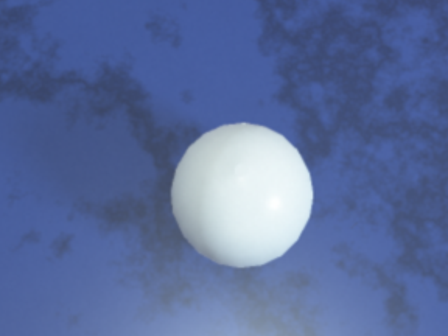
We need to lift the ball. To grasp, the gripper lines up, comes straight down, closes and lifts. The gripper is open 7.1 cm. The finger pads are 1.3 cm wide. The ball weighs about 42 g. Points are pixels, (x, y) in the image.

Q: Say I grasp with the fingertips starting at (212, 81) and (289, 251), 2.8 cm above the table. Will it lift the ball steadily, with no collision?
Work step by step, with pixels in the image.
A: Way in: clear.
The fingers overlap it by 2.3 cm from their tips.
Width at the pads: 5.0 cm
Once gripped, the pads press on it about 10° from head-on.
Weight: about 42 g
Center of mass: (241, 194), 0.7 cm horizontally from the middle of where it's gripped
The pads can hold that.
Answer: Yes.
